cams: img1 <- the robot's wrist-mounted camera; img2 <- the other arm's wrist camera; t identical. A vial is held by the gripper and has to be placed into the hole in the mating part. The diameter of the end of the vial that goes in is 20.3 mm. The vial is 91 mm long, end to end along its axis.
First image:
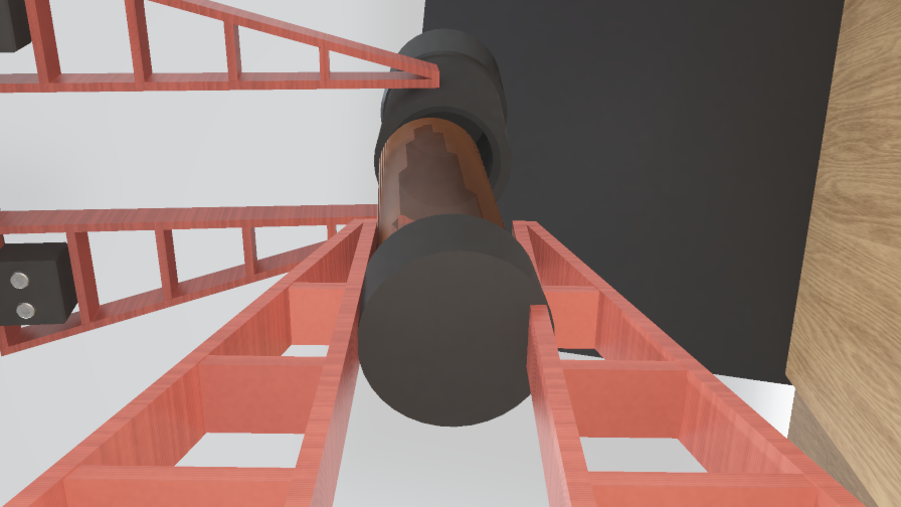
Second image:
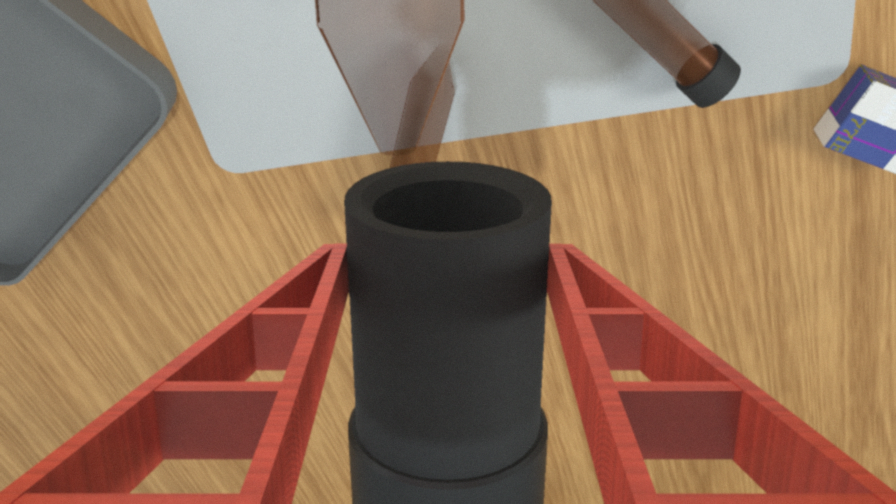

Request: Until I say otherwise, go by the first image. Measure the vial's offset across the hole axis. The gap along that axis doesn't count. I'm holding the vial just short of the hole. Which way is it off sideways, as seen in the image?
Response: Left.

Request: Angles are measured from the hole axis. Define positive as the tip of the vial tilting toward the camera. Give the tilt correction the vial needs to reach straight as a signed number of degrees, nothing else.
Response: 2

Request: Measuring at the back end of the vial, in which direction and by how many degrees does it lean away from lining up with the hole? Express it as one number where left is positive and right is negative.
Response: -4°

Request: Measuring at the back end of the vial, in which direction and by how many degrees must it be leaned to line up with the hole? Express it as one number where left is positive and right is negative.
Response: +4°

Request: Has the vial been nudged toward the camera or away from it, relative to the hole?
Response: Toward it
